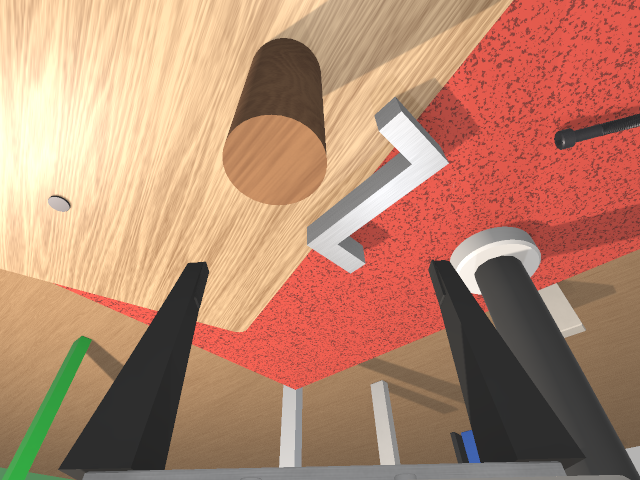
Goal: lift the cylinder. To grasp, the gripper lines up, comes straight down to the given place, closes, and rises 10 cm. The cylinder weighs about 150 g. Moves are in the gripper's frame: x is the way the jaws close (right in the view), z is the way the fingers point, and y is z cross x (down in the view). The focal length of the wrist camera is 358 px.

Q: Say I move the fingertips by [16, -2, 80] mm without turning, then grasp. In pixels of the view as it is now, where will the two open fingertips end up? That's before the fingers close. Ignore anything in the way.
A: [263, 159] and [424, 159]

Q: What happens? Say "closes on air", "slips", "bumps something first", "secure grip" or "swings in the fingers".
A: bumps something first

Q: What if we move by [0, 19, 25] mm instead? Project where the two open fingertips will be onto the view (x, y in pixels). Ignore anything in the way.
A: [225, 253] and [409, 252]

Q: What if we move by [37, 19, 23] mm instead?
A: [299, 256] and [482, 254]
